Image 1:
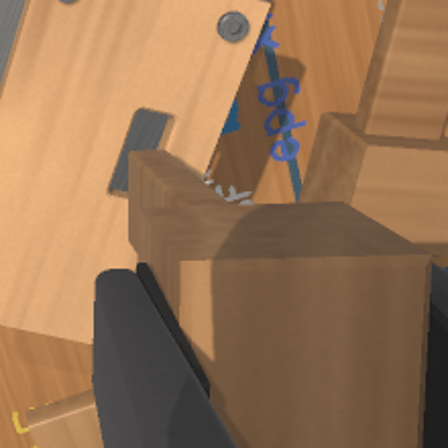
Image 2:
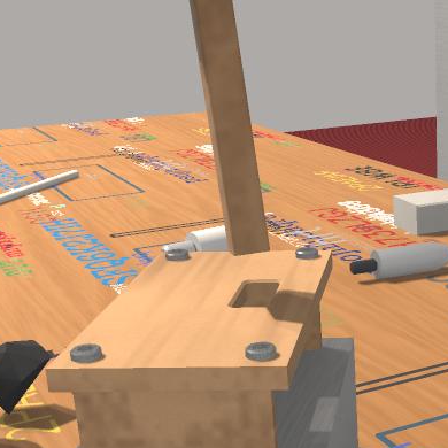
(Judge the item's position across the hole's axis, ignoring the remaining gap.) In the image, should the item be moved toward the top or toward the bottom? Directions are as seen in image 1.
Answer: Top
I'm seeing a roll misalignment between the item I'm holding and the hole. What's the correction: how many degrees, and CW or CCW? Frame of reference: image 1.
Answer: 17° CW
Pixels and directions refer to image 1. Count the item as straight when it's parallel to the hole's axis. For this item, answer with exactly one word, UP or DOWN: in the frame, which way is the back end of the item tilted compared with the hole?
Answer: UP
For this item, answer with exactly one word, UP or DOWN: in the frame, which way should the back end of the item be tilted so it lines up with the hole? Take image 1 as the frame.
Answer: DOWN
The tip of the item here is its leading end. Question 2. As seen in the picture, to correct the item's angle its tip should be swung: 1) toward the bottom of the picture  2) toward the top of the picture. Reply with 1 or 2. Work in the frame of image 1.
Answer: 2
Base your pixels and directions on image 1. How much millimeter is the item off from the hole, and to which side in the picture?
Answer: 1.0 mm to the left
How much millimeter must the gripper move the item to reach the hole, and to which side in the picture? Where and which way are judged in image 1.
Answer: 1.0 mm to the right
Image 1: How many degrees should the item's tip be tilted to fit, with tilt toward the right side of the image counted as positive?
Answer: -4°
